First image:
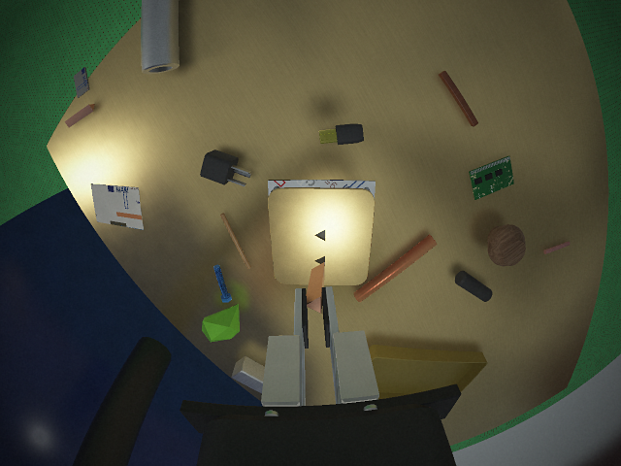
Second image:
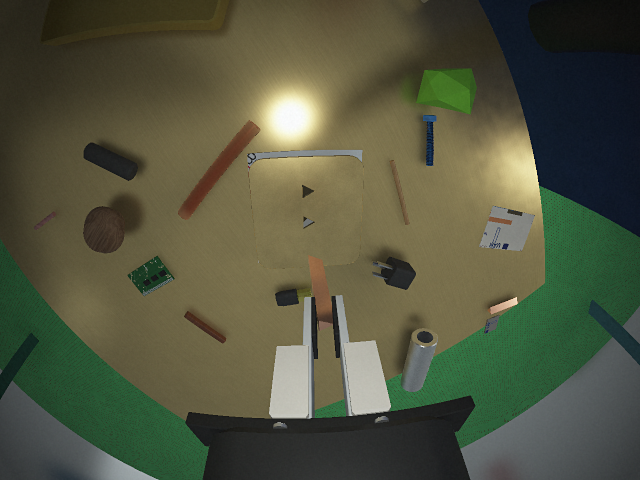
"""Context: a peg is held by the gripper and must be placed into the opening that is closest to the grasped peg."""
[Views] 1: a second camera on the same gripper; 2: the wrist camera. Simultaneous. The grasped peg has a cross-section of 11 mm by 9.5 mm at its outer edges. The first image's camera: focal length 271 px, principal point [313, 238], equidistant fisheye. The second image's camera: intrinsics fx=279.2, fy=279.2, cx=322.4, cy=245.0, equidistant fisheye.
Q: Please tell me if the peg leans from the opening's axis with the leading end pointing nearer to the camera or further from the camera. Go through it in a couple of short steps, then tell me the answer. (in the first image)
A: If it were straight, the peg would be seen about 33° from end-on
It's seen about 22° from end-on
Its rear end leans 33 - 22 = 11° nearer to the camera, so its leading end points further from the camera
=> Further
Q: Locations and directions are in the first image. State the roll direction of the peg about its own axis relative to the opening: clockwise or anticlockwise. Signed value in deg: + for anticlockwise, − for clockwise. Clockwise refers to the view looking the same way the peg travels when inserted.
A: +2
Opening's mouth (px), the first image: [321, 235]
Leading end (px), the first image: [320, 268]
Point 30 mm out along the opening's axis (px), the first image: [321, 251]
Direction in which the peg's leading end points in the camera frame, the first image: [0.07, -0.26, 0.96]
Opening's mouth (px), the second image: [307, 222]
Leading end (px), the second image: [313, 260]
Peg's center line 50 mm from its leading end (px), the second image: [323, 318]
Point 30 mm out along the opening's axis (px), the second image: [309, 236]
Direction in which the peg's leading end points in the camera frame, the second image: [-0.14, -0.61, 0.78]
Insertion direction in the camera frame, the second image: [-0.11, -0.44, 0.89]
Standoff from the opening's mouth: 62.6 mm
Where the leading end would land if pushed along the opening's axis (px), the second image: [307, 226]
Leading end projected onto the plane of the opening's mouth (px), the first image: [321, 232]
